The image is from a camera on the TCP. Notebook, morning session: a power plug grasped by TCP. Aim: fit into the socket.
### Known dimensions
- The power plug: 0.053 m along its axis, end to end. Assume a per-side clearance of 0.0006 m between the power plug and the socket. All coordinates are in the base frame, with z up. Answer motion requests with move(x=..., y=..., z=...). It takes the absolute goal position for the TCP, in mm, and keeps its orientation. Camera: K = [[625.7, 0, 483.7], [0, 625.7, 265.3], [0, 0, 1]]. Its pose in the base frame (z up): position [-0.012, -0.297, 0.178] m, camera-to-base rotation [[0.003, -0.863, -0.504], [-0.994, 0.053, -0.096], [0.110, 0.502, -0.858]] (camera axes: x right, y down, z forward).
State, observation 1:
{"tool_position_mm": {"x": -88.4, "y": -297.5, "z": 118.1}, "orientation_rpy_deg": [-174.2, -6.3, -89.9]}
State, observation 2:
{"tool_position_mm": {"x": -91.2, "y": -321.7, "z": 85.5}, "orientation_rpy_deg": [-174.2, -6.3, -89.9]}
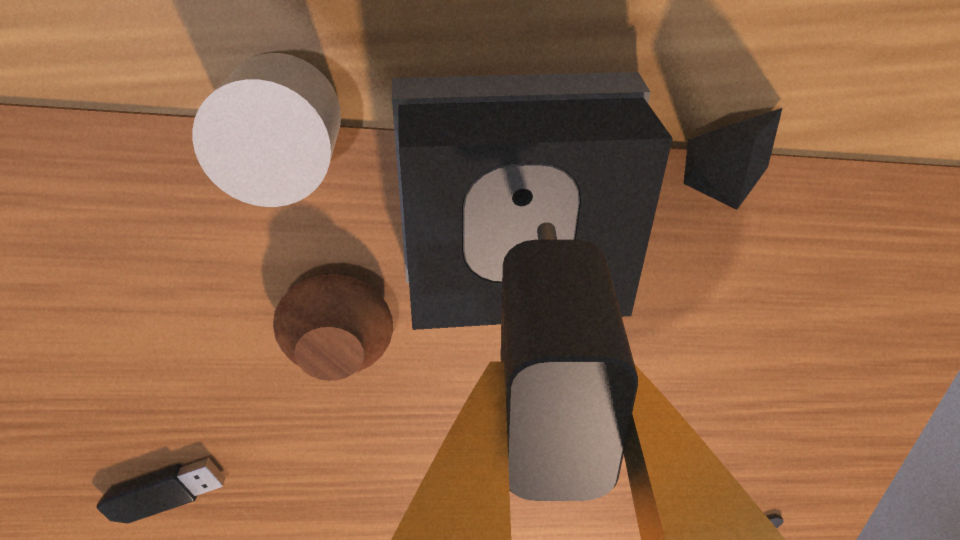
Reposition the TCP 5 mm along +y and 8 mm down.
move(x=-91.2, y=-316.7, z=77.5)

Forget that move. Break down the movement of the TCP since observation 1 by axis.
{"x": -2.8, "y": -24.2, "z": -32.6}
